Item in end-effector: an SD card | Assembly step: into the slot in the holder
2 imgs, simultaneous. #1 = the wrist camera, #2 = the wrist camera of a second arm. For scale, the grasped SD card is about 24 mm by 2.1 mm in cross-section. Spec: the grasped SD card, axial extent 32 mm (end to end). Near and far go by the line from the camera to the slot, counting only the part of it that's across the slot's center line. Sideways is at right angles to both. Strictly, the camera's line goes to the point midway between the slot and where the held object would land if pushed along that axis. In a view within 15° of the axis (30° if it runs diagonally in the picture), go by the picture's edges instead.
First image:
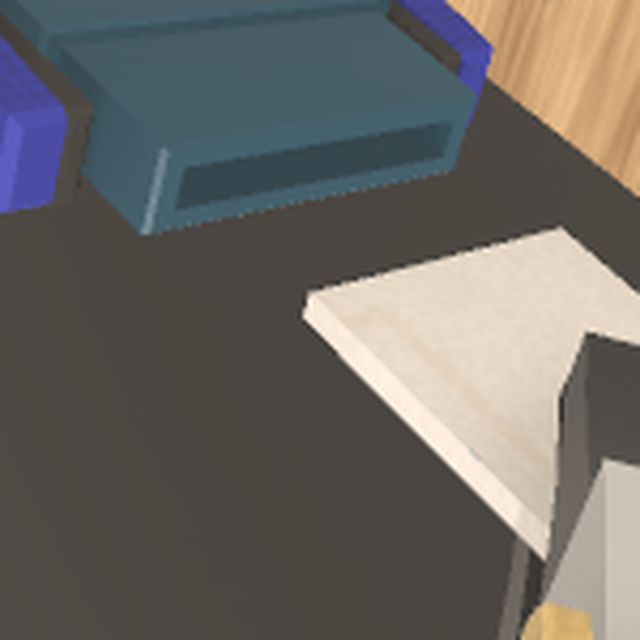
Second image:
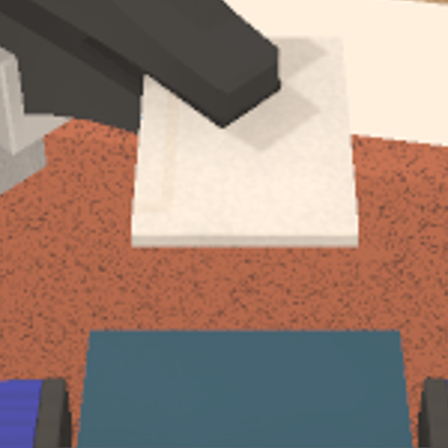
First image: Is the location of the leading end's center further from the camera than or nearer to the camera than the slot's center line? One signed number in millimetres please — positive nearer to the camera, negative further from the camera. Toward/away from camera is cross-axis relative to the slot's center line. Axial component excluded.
0.0
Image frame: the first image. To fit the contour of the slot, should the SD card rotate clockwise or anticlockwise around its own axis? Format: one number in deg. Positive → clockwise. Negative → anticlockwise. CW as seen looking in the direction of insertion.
0
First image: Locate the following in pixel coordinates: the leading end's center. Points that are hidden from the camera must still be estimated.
(439, 268)
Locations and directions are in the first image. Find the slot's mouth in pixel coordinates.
(324, 162)
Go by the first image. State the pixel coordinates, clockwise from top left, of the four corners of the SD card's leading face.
(308, 291), (559, 226), (551, 248), (301, 315)
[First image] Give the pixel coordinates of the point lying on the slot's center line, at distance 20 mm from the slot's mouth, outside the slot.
(491, 315)
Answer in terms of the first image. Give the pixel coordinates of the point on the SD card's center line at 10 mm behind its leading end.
(528, 350)
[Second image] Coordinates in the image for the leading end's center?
(244, 240)
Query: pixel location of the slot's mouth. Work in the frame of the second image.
(244, 351)
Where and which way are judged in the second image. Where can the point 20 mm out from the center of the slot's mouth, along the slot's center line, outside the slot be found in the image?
(244, 199)
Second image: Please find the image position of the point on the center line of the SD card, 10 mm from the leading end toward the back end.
(244, 171)
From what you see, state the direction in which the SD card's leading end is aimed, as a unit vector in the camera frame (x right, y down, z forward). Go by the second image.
[0.00, 0.62, -0.78]
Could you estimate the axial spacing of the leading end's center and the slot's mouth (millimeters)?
14.1
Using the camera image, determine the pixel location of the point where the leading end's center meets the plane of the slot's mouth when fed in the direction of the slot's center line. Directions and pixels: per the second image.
(244, 351)
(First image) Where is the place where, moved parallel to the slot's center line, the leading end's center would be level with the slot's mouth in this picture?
(324, 162)
